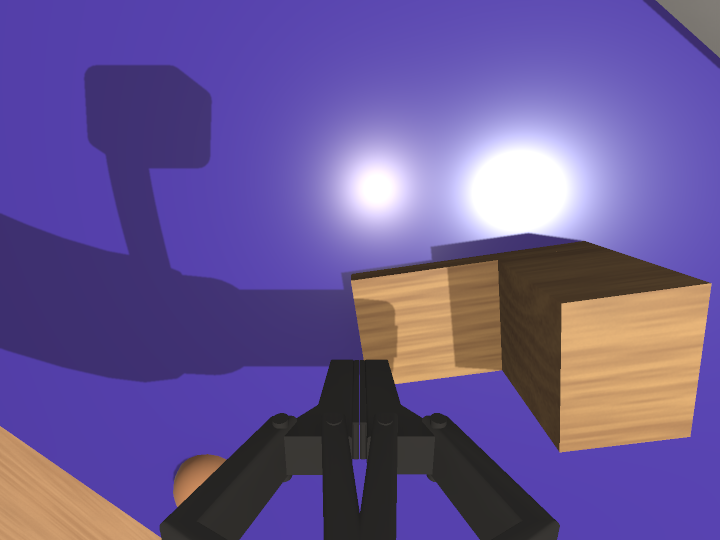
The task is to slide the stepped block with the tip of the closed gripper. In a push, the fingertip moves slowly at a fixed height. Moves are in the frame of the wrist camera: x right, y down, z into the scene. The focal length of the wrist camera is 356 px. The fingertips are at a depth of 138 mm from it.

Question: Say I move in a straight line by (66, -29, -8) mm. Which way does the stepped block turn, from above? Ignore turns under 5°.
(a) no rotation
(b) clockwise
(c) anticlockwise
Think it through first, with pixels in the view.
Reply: The push goes from (359, 374) to (539, 302).
In the view, it goes mostly right.
The center of mass is at (540, 329). Projected to the push's height, it's at (546, 335).
The push's line passes above the center of mass.
Pushing right, above the center of mass, turns it clockwise.
Answer: b
